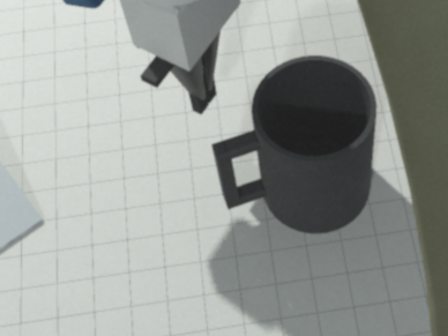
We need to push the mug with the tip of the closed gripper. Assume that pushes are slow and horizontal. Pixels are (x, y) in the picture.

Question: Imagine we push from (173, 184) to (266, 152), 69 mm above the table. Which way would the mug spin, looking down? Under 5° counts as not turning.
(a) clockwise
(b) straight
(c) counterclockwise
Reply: b
